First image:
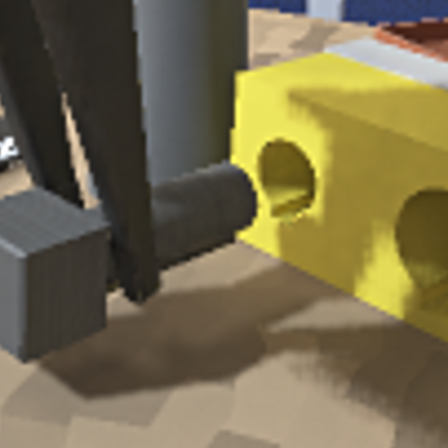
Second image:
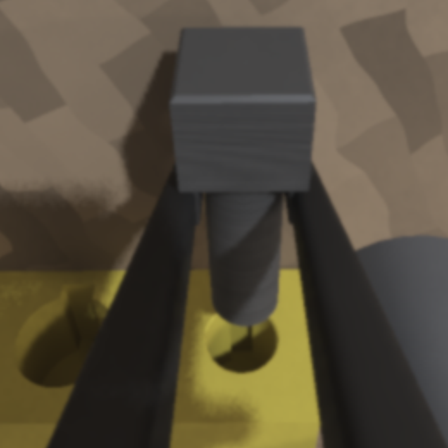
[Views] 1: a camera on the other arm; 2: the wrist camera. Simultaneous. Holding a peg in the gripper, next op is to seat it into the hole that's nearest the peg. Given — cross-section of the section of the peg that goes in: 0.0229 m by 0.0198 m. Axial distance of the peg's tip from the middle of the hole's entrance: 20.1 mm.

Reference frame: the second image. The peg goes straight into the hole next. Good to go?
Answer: No. Shift the peg 1.2 mm left. Then slide it straight in.
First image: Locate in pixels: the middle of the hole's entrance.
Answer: x=285, y=178
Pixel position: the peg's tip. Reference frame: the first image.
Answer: x=235, y=195
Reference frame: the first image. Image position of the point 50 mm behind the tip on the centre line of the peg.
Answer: x=99, y=246
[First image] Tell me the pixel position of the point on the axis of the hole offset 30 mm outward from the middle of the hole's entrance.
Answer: x=214, y=204
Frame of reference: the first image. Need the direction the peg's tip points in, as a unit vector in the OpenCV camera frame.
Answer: [0.70, -0.15, 0.70]
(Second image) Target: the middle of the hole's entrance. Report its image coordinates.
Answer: x=241, y=337
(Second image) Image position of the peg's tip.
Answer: x=244, y=298
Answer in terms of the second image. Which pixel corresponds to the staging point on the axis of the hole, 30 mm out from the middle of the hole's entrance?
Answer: x=240, y=280
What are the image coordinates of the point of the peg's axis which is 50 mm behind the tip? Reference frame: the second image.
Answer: x=243, y=176
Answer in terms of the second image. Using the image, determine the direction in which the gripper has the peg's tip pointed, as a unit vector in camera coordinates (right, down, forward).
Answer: [0.01, 0.78, 0.63]
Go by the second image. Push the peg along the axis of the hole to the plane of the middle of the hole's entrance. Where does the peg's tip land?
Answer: x=245, y=335
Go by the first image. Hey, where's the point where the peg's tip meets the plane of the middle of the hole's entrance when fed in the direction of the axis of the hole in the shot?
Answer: x=282, y=178
